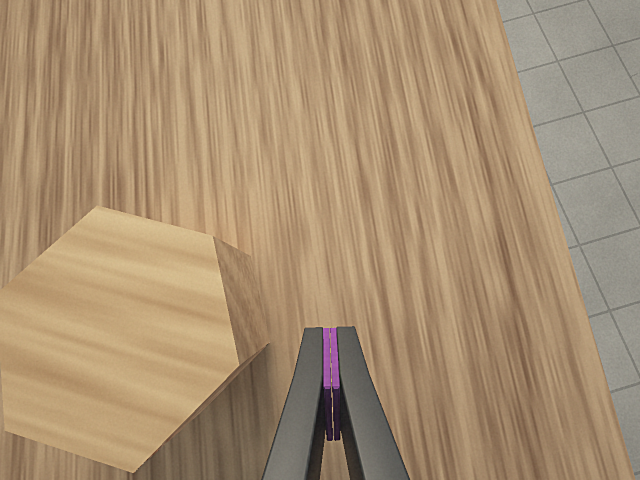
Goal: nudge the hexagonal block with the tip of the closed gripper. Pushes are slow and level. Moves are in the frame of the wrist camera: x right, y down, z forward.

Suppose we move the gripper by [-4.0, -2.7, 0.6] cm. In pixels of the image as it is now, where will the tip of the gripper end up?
[205, 264]

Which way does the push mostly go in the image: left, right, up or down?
left

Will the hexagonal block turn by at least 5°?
Yes
